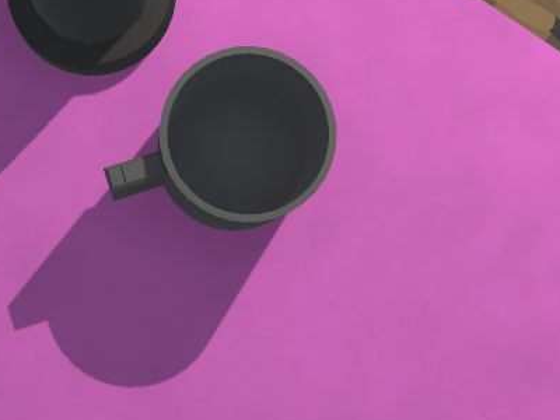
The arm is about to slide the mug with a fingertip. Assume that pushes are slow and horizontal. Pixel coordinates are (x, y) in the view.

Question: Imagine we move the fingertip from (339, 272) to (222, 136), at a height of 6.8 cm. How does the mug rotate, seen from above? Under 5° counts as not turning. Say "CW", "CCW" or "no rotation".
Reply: no rotation
